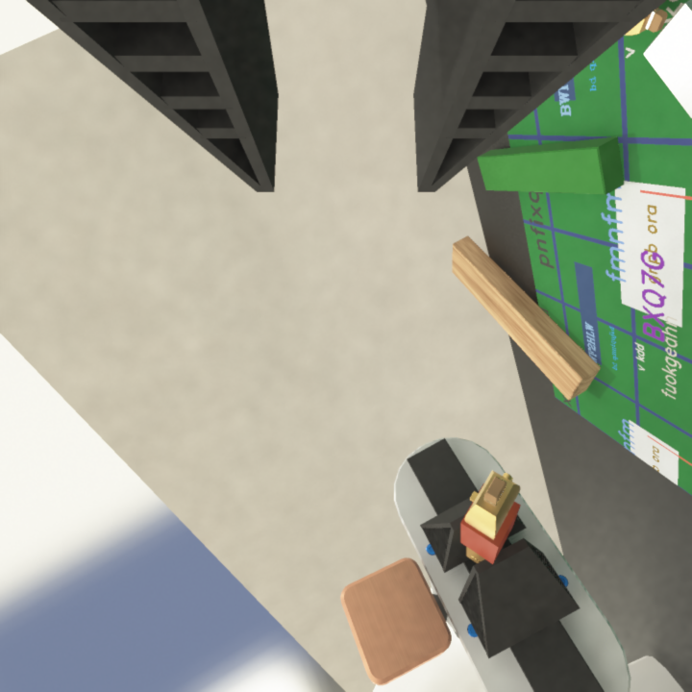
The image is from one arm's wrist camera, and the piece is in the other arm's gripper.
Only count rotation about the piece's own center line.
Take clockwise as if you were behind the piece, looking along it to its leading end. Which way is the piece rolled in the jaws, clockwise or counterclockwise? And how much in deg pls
29° clockwise
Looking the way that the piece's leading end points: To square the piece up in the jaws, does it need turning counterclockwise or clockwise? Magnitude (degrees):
29° counterclockwise
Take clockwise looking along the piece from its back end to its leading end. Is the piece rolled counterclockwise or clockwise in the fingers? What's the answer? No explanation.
clockwise
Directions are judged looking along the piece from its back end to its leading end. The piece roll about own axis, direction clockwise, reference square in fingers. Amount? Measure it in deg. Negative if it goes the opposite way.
29
